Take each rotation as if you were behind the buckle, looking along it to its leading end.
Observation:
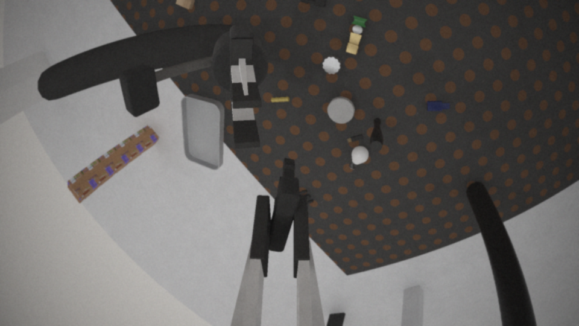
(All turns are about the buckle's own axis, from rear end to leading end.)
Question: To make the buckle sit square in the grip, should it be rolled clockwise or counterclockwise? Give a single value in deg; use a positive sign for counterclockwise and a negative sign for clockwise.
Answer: +11
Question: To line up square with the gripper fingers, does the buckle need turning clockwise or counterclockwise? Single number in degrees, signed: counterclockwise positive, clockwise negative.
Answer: +11
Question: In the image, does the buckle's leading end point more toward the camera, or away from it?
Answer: away
